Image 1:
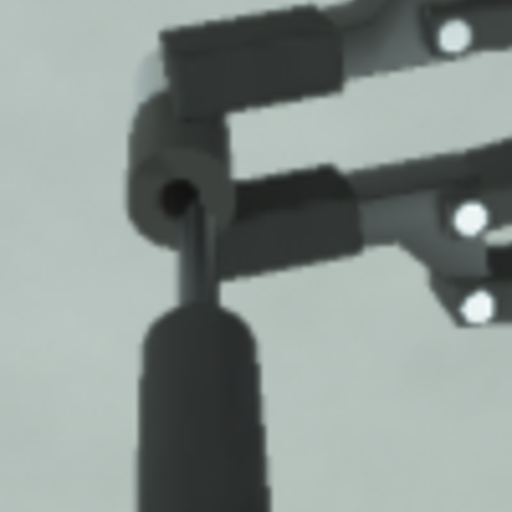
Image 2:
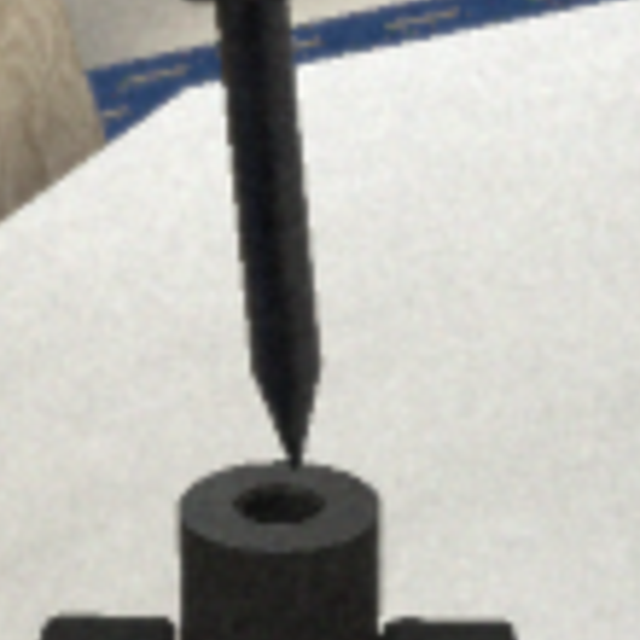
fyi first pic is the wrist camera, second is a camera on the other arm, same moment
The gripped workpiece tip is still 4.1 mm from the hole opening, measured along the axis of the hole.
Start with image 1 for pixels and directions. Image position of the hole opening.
[180, 199]
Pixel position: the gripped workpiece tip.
[196, 200]
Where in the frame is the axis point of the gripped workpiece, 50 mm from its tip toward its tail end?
[201, 410]
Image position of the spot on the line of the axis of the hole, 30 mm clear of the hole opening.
[181, 292]
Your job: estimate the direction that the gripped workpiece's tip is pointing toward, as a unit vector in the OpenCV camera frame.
[-0.03, -0.43, 0.90]
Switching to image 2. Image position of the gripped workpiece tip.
[296, 467]
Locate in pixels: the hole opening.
[279, 503]
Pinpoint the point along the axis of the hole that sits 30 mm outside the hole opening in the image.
[279, 127]
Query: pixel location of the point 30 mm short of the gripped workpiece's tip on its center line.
[259, 79]
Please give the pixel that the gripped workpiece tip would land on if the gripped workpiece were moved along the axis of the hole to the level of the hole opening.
[295, 517]
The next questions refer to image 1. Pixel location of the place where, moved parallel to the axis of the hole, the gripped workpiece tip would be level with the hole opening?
[195, 189]
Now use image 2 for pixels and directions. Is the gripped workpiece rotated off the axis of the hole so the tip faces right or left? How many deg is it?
Right, 5°
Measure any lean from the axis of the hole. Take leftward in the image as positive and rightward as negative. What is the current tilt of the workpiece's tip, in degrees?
-5°
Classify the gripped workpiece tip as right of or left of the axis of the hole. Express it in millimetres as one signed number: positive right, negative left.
1.2
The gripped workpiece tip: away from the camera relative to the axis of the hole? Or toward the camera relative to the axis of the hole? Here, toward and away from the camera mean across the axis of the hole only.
Toward
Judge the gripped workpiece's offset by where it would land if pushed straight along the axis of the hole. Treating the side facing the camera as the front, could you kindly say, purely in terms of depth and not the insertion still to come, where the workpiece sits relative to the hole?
In front of it
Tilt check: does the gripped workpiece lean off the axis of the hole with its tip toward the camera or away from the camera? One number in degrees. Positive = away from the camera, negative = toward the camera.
-1
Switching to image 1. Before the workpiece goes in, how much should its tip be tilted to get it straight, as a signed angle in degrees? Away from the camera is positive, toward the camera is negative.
+5°
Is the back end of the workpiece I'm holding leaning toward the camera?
No.
